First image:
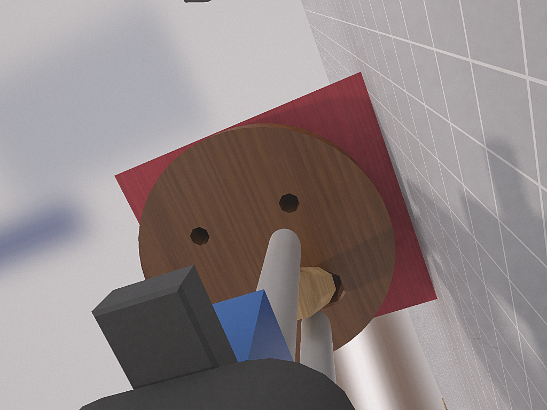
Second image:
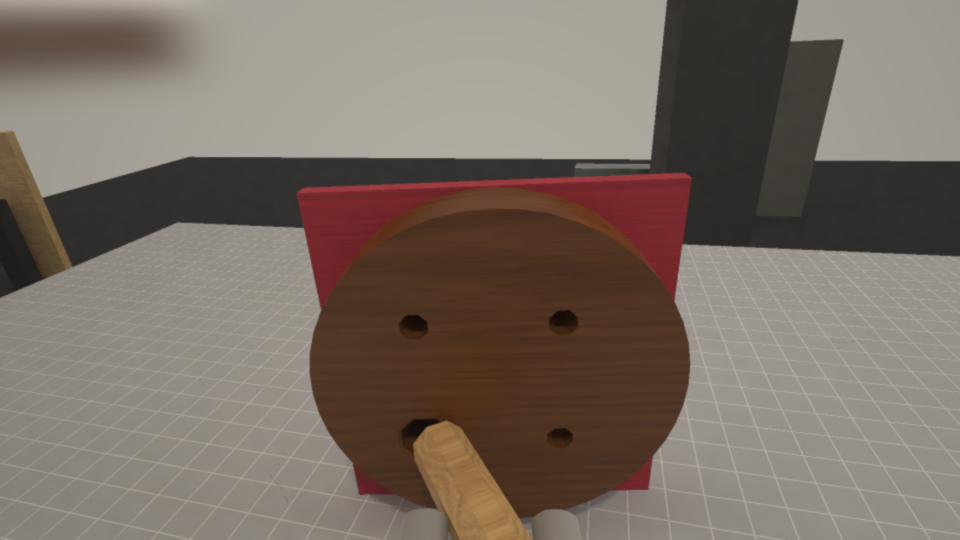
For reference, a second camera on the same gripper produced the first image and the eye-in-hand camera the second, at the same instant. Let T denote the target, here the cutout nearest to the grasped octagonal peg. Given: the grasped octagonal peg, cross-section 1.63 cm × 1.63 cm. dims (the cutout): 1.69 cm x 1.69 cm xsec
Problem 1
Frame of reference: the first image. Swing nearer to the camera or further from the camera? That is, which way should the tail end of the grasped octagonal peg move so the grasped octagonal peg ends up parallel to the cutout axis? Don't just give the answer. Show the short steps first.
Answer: Tip at [316, 286]
30 mm back along its center line: [304, 290]
If it were straight, that would be at [317, 325]
The difference has a component of 30.0 px nearer to the camera
At about 2.36 px/mm, that's 30.0 / 2.36 = 12.7 mm
Its tail end leans asin(12.7 / 30) = 25° that way, so its tip points further from the camera
So: further

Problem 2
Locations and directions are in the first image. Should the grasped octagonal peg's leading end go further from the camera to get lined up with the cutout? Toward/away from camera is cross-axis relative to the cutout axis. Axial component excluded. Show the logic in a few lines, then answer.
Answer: The first image: tip at [316, 286], cutout at [324, 289]
The second image: tip at [438, 443], cutout at [426, 440]
Let g be the gap along the axis, d the offset away from the first image's camera, and s the offset to the right in the first image
s ≈ -3.6 mm
In the first image it looks -1.2 mm out along the axis: 0.48 g + 0.88 d + 0.02 s = -1.2
In the second image it looks 0.4 mm out along the axis: 0.7 g - 0.07 d + 0.71 s = 0.4
Solving: g = 3.9 mm, d = -3.4 mm
So: yes

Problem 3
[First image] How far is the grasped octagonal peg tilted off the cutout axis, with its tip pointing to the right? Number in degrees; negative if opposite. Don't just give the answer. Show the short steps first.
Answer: Tip at [316, 286]
30 mm back along its center line: [304, 290]
If it were straight, that would be at [317, 325]
The difference has a component of 11.6 px to the left
At about 2.67 px/mm, that's 11.6 / 2.67 = 4.3 mm
Its tail end leans asin(4.3 / 30) = 8° that way, so its tip points to the right
So: 8

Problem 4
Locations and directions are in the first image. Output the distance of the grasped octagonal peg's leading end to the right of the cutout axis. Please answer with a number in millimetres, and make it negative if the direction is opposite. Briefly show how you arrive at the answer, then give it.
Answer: Tip at [316, 286], cutout at [324, 289]
Gap along the axis ≈ 3.9 mm
Pushed straight in, it lands at [316, 282]
Its miss has a component of 7.8 px to the left
Scale that way ≈ 2.19 px/mm
Offset = 7.8 / 2.19 = 3.6 mm
So: -3.6
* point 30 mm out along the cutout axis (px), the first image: [327, 326]
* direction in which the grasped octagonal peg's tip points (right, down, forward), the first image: [0.26, 0.15, 0.95]
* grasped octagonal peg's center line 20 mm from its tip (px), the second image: [462, 488]
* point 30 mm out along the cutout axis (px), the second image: [414, 520]
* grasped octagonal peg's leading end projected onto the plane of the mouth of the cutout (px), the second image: [439, 435]
